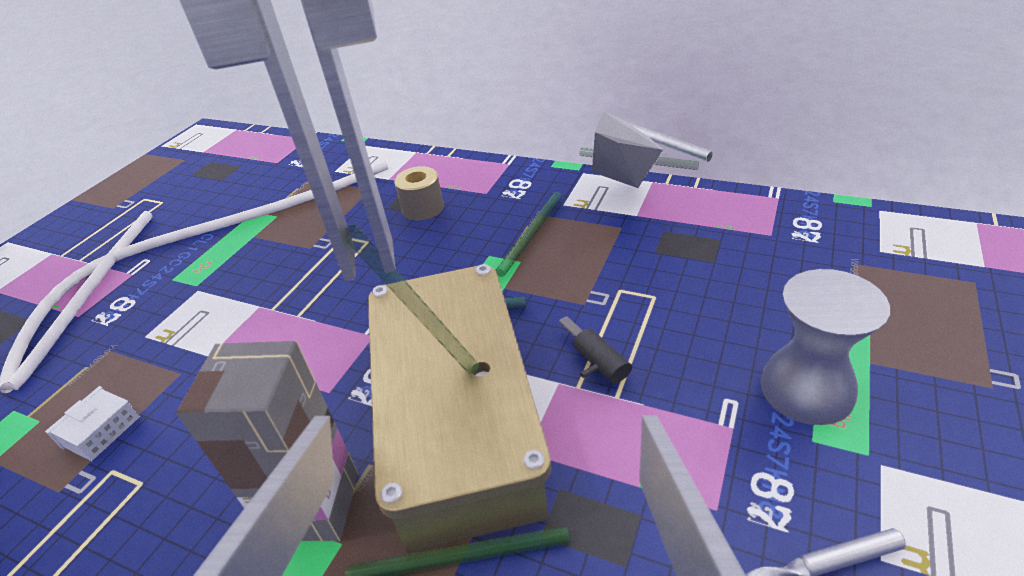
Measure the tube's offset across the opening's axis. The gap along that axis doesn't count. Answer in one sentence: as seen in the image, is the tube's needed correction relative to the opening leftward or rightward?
Its needed correction is rightward.

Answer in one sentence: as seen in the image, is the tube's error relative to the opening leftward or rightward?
Its error is leftward.

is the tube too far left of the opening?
yes

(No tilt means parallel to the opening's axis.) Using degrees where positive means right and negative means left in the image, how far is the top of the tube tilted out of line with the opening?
-21°

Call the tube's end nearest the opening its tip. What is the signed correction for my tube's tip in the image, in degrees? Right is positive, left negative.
-21°
